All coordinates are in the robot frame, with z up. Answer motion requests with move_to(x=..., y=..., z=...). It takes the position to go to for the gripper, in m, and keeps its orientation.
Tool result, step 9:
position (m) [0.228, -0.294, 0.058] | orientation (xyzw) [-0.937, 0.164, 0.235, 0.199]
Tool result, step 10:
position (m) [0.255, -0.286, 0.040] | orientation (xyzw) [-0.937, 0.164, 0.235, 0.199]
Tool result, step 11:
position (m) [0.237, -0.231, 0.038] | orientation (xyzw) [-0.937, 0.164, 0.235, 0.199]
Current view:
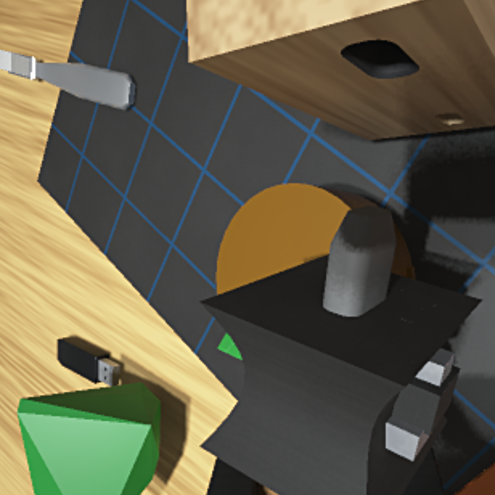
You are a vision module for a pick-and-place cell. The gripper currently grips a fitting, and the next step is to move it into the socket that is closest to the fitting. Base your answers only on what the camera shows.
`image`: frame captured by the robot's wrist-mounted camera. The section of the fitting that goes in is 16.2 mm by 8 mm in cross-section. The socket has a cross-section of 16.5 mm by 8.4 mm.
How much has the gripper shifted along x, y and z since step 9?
[0.009, 0.063, -0.020]
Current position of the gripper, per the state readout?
[0.237, -0.231, 0.038]
